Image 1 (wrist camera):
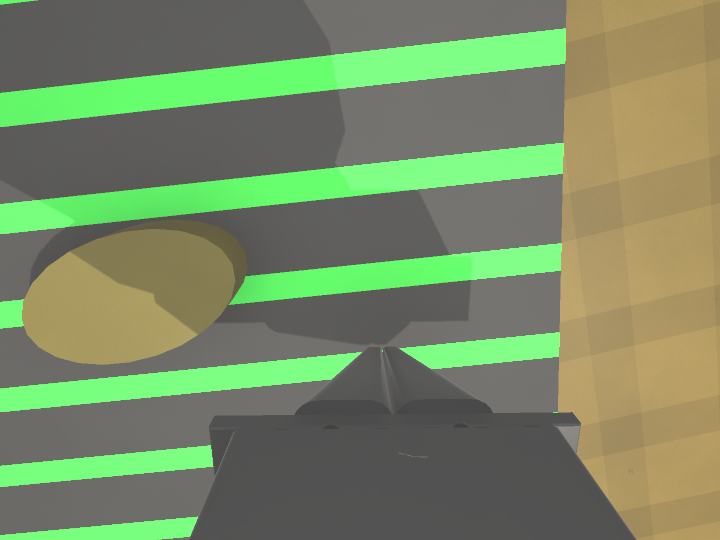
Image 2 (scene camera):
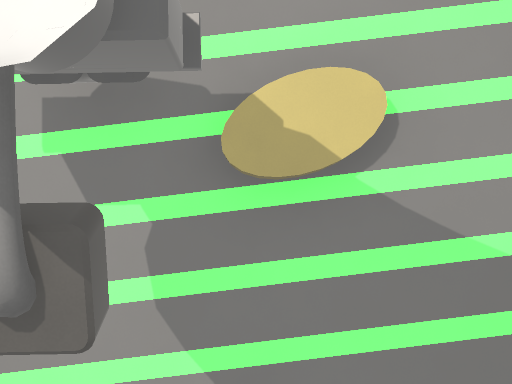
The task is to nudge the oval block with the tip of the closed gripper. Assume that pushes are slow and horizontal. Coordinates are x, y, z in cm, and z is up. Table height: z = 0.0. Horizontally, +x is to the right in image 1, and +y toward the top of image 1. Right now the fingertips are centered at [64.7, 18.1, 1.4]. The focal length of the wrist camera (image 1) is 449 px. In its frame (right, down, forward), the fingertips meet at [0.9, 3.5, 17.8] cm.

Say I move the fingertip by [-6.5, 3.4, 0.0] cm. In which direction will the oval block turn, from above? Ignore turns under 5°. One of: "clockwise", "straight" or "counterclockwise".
counterclockwise

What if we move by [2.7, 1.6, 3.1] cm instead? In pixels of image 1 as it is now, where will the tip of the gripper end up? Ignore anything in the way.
[470, 358]

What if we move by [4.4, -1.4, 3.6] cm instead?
[520, 447]

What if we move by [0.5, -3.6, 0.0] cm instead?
[393, 434]

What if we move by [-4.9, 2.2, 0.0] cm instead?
[254, 305]
